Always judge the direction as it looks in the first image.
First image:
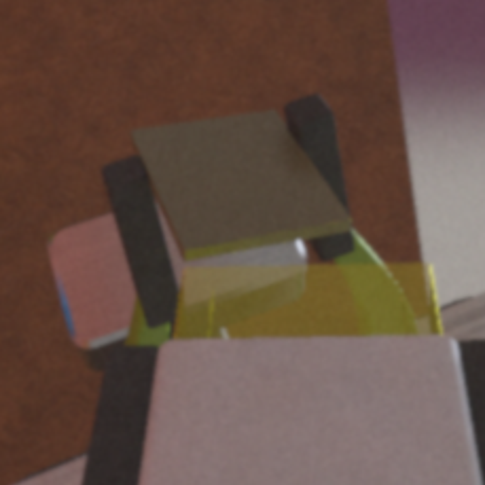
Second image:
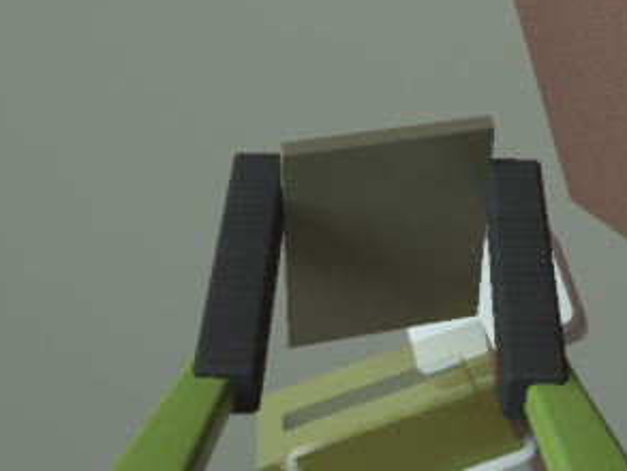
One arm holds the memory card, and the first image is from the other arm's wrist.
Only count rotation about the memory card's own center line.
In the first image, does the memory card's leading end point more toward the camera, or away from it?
Toward

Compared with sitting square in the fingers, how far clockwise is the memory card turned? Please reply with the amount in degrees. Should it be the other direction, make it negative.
+12
